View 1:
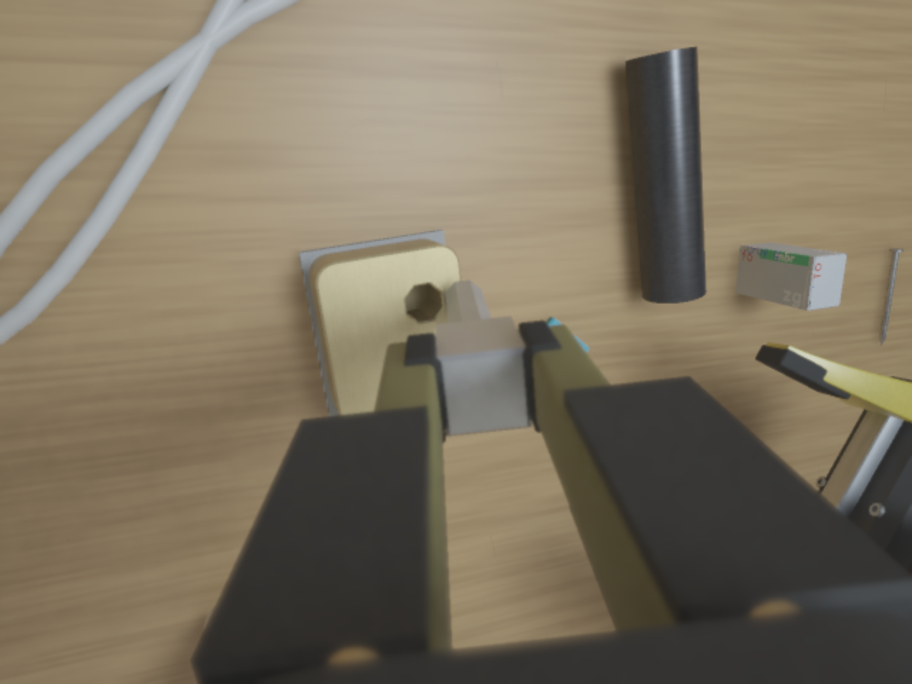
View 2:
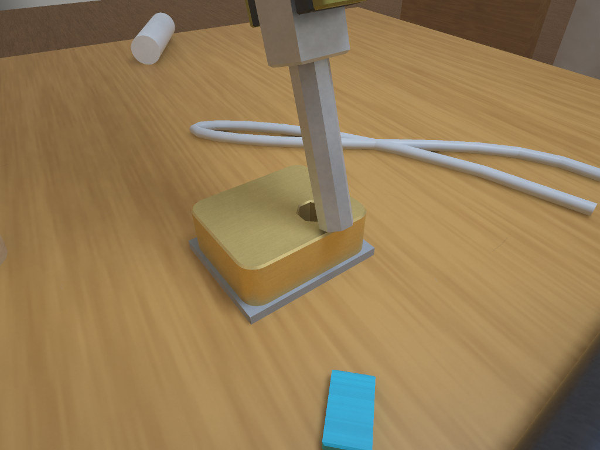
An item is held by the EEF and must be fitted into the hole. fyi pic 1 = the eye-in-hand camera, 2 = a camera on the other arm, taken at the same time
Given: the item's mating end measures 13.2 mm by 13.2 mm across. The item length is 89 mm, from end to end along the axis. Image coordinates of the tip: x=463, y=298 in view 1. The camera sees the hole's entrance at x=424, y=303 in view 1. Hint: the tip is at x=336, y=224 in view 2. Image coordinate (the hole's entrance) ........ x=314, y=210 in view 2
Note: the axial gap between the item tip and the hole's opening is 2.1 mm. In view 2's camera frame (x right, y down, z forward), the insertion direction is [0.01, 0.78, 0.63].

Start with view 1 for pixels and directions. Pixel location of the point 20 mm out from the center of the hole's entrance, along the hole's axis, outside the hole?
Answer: x=441, y=315

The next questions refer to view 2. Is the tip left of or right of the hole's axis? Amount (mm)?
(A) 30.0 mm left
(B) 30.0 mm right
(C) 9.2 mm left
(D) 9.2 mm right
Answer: D

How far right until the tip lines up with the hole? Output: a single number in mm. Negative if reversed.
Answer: -9.2

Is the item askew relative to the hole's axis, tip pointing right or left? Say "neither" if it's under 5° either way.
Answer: right

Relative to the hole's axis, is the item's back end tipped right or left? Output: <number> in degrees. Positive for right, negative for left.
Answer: -11

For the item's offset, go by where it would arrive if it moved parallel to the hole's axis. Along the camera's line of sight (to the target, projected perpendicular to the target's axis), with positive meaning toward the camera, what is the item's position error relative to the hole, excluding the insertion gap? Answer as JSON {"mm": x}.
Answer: {"mm": 11.3}

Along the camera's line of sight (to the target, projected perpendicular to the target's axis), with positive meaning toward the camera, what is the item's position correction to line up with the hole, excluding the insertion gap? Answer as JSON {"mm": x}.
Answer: {"mm": -11.3}

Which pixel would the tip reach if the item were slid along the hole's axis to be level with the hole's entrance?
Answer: x=336, y=228

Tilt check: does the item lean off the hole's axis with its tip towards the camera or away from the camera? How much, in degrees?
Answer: towards, 13°

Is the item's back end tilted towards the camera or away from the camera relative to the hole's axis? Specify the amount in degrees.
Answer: away, 13°

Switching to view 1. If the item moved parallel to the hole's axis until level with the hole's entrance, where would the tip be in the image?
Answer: x=461, y=297

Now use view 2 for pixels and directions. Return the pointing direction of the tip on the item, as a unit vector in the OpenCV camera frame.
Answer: [0.19, 0.89, 0.41]

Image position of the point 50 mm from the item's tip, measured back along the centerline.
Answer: x=314, y=96

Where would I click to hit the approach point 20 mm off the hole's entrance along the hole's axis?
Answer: x=315, y=170

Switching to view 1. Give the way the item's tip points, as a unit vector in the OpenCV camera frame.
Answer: [-0.03, -0.30, 0.95]

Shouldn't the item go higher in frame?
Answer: No

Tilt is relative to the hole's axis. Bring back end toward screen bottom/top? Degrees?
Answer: Toward screen top, 2°

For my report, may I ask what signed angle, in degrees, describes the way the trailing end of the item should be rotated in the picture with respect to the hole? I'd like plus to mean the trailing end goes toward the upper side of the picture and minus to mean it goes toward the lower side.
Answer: +2°
